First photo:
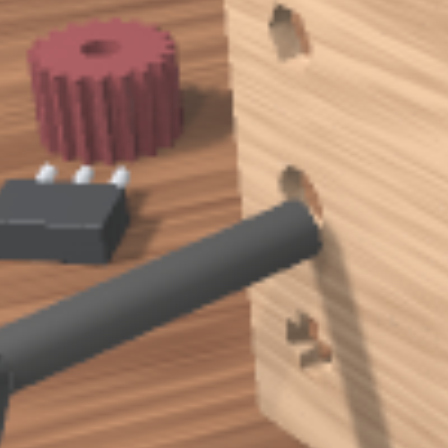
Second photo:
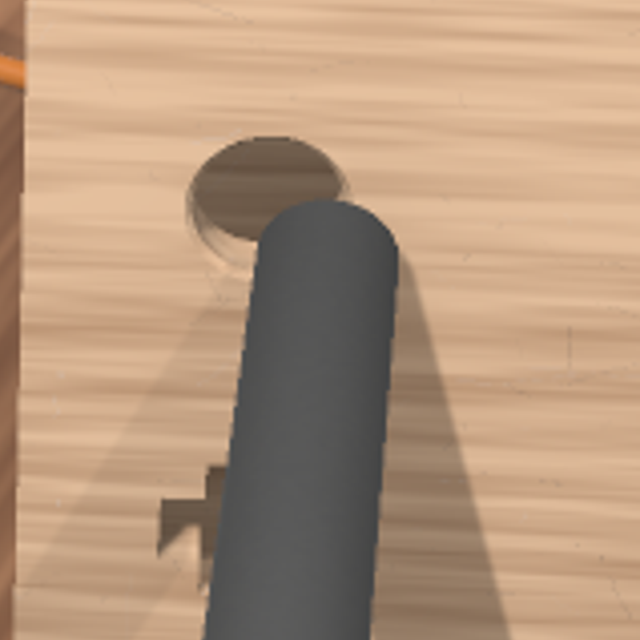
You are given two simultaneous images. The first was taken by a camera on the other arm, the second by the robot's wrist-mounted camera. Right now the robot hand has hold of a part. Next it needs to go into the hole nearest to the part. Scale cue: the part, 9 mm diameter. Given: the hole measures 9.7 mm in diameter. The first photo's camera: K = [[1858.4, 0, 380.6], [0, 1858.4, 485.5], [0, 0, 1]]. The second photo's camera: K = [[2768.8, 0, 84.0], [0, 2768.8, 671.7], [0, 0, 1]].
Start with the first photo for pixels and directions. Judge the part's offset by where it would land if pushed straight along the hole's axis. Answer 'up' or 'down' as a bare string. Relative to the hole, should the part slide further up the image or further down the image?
up

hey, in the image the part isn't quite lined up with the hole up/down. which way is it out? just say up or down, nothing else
down

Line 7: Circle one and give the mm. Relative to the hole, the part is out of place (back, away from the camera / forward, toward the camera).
Forward, toward the camera, 2.0 mm

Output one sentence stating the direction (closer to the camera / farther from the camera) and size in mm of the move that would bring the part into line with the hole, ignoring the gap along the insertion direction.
Move it 2.0 mm farther from the camera.

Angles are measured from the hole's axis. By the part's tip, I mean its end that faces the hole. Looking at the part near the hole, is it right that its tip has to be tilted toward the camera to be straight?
No

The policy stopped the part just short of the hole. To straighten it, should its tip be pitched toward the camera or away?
Its tip should be pitched away from the camera.

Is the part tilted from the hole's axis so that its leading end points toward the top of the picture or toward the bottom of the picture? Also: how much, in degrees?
Up, 1°
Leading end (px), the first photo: (304, 227)
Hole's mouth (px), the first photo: (300, 201)
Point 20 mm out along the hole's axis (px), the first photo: (188, 247)
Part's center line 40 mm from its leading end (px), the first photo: (61, 336)
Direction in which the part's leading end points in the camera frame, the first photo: [0.82, -0.43, 0.38]
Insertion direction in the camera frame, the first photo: [0.77, -0.41, 0.49]
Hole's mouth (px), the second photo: (268, 210)
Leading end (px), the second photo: (327, 258)
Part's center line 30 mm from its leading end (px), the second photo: (292, 584)
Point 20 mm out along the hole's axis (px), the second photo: (276, 391)
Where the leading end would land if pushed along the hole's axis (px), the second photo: (326, 240)
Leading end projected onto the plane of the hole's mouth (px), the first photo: (316, 222)

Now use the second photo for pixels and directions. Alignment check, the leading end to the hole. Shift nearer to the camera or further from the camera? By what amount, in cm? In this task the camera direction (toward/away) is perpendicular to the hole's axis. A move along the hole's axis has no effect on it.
Nearer, 0.24 cm

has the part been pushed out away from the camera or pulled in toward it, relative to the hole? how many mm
pushed out away from the camera, 2.4 mm

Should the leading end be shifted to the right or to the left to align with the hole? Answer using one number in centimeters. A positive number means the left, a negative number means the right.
0.35
